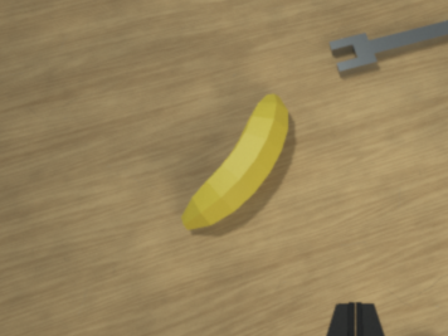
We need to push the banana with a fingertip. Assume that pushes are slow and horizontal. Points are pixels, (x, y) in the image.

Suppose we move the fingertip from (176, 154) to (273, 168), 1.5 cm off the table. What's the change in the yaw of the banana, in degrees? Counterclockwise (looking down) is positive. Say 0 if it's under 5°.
43
